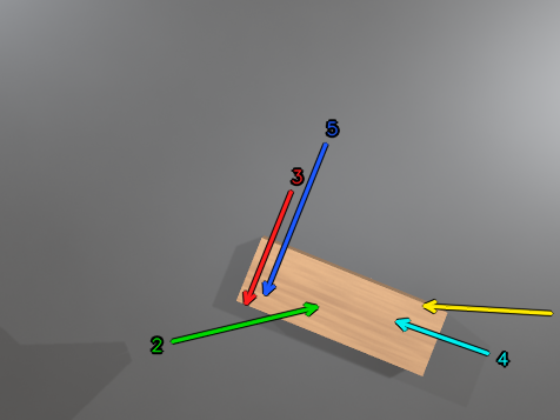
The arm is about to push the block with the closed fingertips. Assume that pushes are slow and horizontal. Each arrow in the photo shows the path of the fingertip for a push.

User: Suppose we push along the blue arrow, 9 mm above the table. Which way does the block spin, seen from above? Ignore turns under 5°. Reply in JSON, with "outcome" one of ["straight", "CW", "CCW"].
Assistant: {"outcome": "CCW"}
